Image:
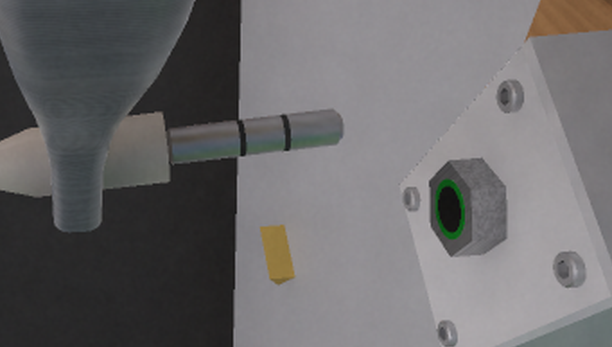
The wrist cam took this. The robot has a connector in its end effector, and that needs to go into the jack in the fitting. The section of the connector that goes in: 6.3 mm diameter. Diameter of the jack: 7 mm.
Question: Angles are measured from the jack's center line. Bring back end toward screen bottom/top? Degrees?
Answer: Toward screen top, 1.8°
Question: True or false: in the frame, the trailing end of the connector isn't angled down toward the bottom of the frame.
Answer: False
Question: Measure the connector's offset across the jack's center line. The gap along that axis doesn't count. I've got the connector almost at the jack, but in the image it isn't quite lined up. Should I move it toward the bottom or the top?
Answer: bottom
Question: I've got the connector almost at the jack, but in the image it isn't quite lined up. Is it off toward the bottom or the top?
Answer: top
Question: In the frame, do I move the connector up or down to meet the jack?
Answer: down
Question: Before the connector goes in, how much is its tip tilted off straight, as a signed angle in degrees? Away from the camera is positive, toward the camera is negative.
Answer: -3.3°
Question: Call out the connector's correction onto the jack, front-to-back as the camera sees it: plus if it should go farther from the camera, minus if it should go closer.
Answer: -18.2 mm
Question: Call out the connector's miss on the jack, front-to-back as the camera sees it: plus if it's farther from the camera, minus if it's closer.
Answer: +18.2 mm
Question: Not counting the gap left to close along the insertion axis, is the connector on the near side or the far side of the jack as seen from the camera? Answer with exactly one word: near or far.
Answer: far
